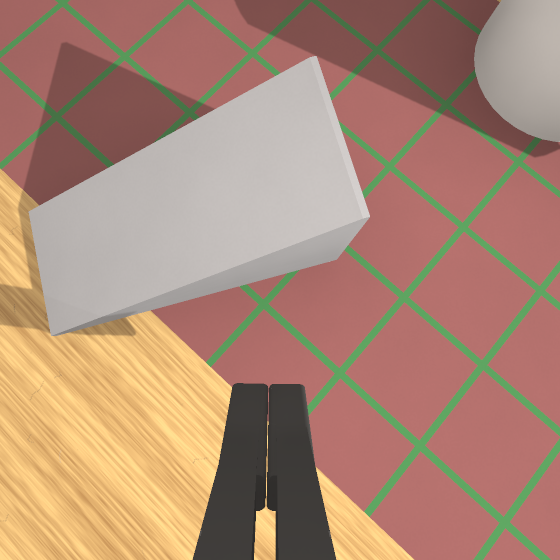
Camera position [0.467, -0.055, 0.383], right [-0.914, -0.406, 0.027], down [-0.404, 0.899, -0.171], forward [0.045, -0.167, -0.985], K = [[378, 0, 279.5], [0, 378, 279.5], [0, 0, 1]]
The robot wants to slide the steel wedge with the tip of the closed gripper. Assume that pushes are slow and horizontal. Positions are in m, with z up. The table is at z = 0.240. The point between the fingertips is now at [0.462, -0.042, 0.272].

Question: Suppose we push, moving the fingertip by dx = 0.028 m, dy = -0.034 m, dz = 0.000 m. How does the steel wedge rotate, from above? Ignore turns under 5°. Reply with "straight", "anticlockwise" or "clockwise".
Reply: straight

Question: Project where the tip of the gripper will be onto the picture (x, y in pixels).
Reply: [228, 252]

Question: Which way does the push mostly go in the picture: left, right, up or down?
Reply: up

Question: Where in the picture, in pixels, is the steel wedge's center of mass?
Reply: [219, 211]

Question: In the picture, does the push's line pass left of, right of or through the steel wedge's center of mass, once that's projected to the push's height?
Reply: Through it

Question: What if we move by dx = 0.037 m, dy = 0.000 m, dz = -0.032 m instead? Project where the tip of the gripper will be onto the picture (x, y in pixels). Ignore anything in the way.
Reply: [177, 344]
